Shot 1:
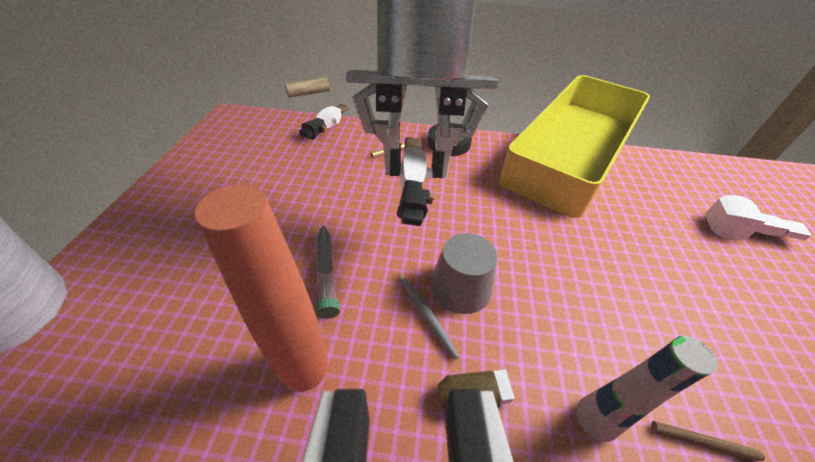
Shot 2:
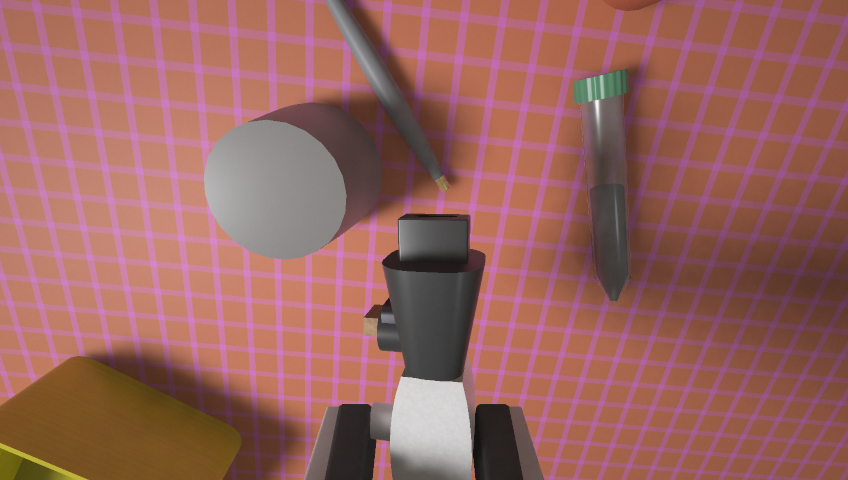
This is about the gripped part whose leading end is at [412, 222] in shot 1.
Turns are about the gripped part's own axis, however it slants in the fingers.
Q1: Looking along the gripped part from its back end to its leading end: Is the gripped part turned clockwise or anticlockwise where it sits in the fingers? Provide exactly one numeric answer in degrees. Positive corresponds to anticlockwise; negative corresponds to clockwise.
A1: 11
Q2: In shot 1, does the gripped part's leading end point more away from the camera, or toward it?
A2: toward
